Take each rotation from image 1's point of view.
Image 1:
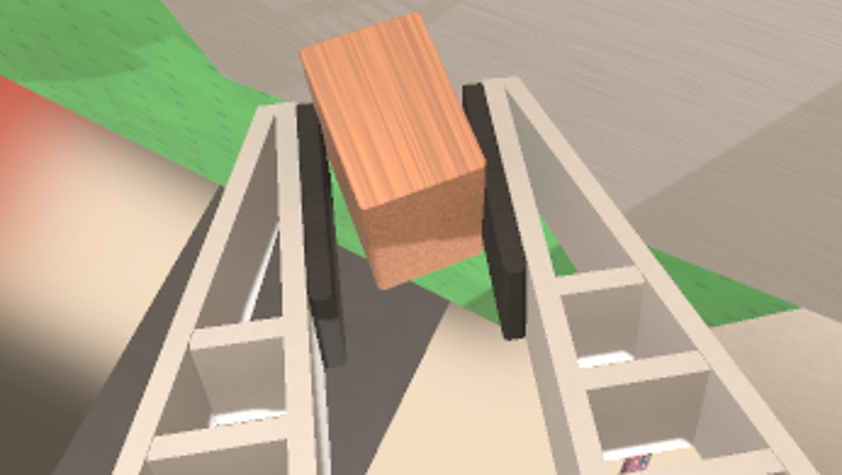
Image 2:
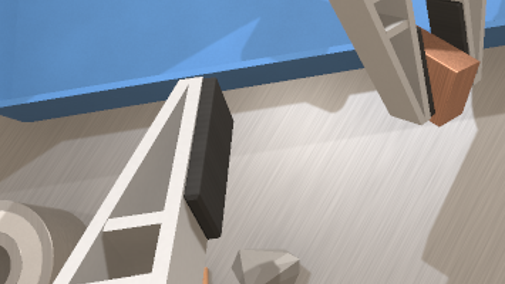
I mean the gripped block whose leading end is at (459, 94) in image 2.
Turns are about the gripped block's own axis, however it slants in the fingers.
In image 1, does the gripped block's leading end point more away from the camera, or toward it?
away
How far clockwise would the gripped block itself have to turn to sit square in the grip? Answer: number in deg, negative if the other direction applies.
13
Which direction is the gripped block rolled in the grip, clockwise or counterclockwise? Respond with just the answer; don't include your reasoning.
counterclockwise
